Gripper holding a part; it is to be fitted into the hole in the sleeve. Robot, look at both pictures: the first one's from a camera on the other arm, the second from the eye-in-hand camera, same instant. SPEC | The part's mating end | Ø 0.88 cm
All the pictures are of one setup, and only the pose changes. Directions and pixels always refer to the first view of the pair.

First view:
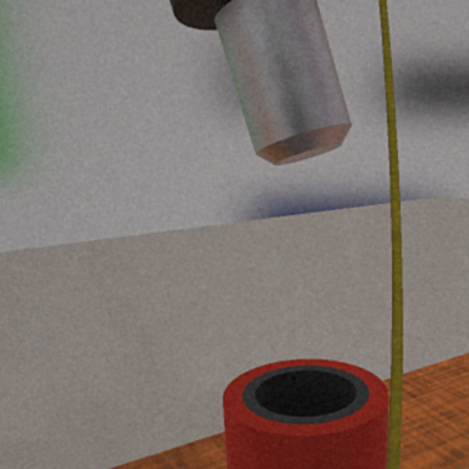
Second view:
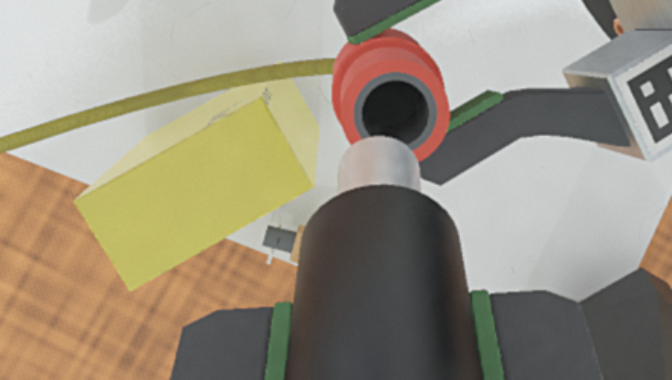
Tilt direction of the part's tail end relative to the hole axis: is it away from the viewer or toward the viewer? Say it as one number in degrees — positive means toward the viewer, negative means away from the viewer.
-11
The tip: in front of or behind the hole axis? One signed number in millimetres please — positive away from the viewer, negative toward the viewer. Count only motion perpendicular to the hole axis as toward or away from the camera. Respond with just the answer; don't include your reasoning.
3.6
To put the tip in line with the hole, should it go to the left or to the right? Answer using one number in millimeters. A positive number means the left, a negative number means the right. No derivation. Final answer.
0.5
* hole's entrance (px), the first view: (306, 392)

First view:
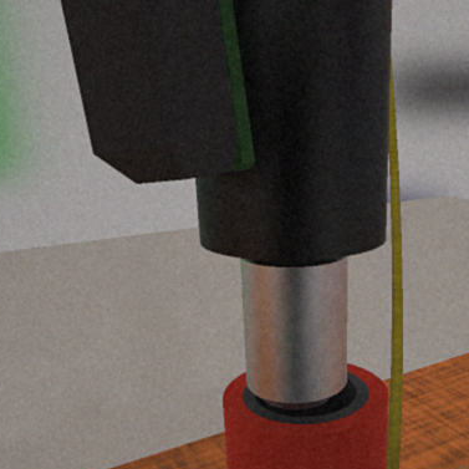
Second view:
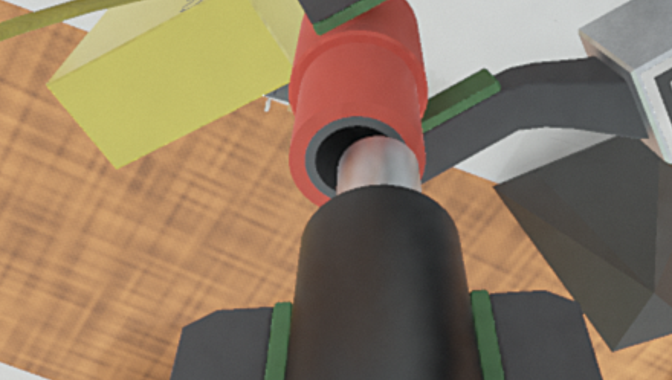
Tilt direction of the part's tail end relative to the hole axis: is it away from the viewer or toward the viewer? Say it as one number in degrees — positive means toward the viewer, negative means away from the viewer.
0
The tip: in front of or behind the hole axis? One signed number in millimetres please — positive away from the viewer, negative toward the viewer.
-2.3
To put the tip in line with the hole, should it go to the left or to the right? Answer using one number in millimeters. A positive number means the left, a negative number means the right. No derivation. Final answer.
-0.8
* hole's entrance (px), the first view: (306, 392)
